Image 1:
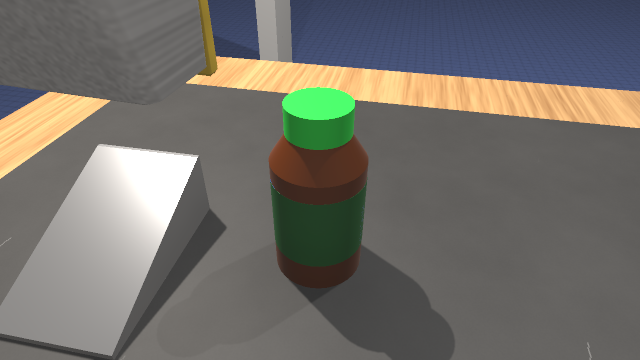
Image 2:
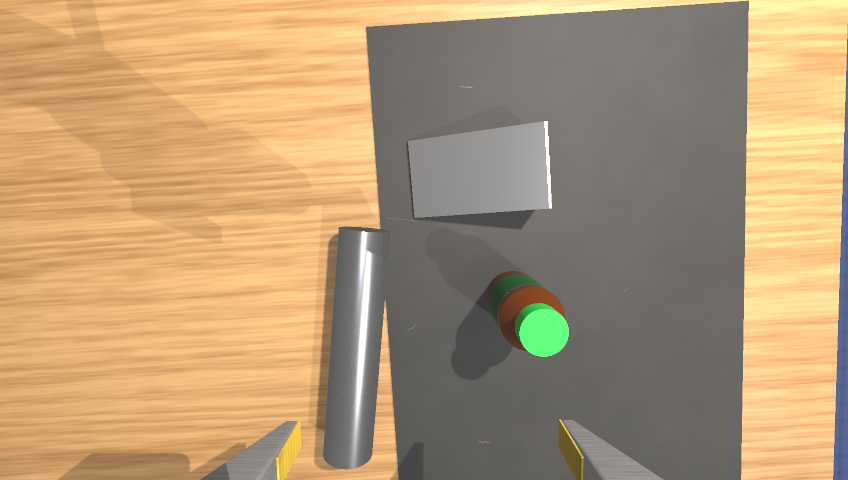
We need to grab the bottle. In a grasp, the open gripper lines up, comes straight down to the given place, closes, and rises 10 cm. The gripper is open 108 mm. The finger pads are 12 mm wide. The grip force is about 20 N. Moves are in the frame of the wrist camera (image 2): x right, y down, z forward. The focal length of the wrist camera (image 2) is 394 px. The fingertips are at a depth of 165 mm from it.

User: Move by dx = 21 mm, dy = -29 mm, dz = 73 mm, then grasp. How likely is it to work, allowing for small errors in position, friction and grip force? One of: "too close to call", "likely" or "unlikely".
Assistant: unlikely

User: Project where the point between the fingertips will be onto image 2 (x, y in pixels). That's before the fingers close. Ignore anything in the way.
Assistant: (461, 325)

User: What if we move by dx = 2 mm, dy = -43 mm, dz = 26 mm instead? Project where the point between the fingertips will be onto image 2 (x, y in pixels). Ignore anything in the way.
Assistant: (433, 318)
